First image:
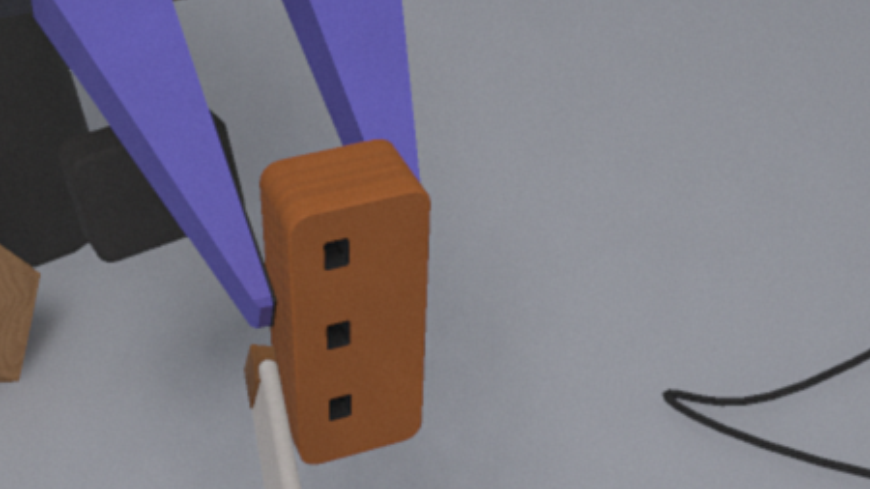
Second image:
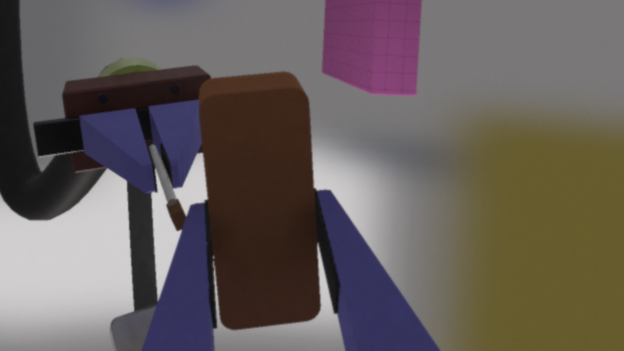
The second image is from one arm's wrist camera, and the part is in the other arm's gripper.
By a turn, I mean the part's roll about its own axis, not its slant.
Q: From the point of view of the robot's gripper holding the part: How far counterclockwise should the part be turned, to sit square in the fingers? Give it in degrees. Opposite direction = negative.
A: +17
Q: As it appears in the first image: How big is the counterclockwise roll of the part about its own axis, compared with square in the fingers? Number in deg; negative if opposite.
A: -17
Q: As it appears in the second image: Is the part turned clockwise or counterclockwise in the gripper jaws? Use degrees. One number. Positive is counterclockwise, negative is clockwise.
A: +17
